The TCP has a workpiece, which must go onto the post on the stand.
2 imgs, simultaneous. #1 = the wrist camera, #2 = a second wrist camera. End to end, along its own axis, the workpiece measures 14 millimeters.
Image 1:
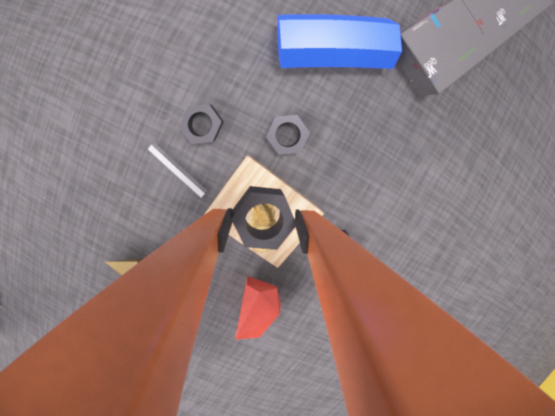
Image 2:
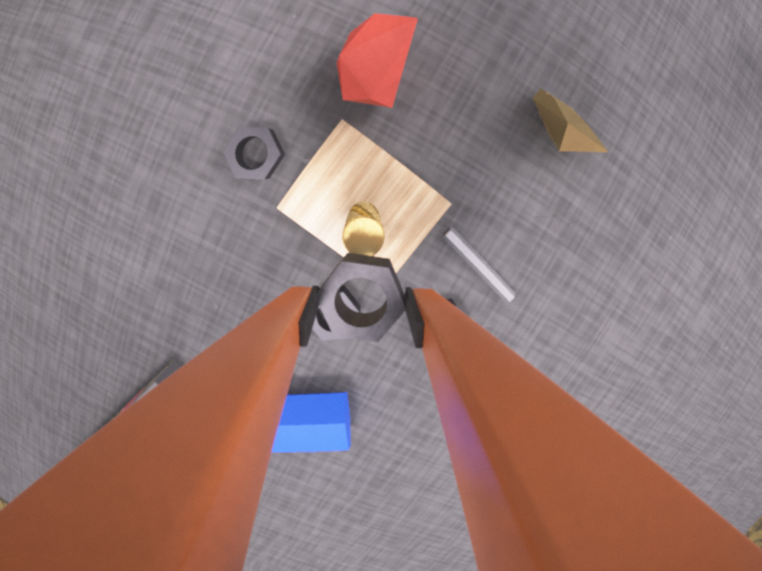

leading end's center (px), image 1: [262, 212]
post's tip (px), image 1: [262, 239]
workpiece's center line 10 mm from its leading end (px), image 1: [263, 219]
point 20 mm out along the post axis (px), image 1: [262, 255]
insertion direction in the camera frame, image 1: [-0.04, -0.28, 0.96]
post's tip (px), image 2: [363, 237]
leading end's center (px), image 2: [363, 290]
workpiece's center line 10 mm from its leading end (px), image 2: [361, 299]
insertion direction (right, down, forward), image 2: [-0.04, -0.29, 0.96]
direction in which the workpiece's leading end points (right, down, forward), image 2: [0.04, -0.29, 0.96]
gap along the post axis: 8 mm
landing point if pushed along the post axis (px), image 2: [363, 283]
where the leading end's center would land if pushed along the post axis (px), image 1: [262, 208]
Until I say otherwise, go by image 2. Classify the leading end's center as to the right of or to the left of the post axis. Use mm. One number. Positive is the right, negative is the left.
0
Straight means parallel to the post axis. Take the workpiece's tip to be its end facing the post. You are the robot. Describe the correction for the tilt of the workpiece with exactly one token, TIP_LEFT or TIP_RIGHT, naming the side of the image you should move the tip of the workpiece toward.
TIP_LEFT
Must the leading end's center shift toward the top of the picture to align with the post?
yes
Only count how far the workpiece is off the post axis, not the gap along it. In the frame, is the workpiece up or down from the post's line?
It's down from the line in the frame.
